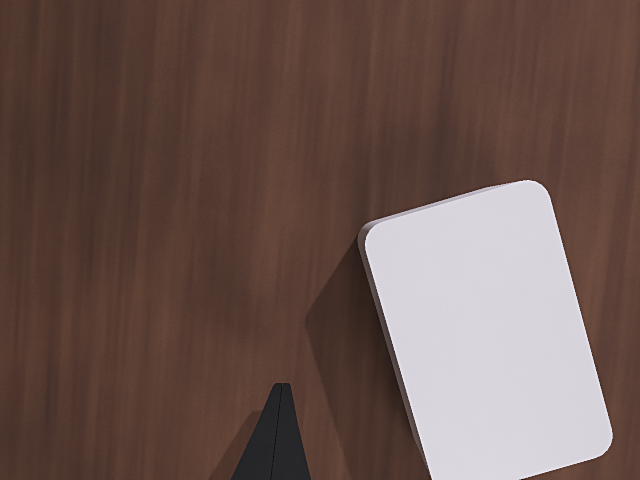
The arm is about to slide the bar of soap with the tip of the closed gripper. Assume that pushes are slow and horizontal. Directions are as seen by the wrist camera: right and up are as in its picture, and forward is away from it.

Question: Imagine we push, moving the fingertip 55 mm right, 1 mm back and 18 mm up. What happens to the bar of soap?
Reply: It slides along with almost no turn.
